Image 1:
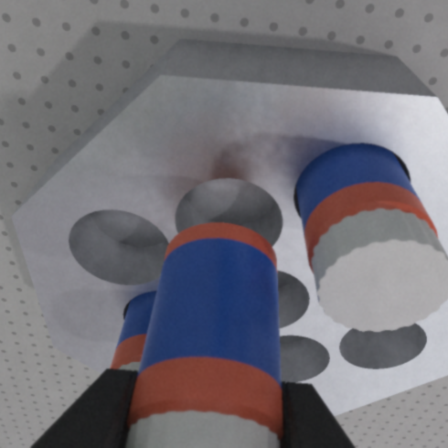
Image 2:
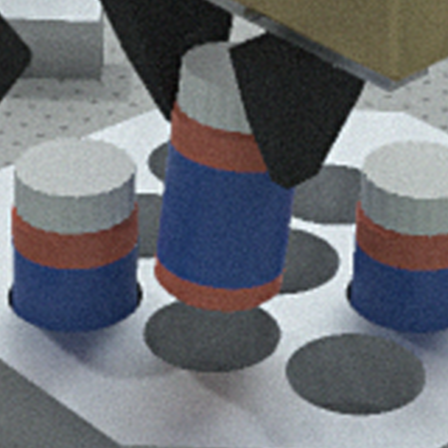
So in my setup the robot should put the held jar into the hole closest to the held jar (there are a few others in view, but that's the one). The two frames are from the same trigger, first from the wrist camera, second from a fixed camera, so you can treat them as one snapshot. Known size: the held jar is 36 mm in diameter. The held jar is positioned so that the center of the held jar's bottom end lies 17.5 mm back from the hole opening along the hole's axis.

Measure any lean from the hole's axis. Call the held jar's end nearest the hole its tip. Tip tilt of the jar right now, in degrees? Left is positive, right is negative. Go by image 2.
+5°
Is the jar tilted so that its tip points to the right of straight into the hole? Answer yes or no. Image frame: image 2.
no
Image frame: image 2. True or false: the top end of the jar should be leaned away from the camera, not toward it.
False
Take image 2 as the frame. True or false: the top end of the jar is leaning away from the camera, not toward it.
True
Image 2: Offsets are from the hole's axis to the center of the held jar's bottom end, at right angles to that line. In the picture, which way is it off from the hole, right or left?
right
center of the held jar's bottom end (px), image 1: x=221, y=257
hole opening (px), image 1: x=228, y=223
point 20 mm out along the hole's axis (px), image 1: x=226, y=262
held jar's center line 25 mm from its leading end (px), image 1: x=215, y=325
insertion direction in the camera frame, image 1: [0.03, -0.59, 0.81]
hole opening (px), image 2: x=212, y=333
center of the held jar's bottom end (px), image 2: x=217, y=283
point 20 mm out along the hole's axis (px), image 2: x=214, y=273
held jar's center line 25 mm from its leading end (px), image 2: x=227, y=203
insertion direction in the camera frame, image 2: [-0.05, 0.91, 0.42]
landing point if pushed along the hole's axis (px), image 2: x=215, y=335
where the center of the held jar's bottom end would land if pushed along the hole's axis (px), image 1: x=224, y=223
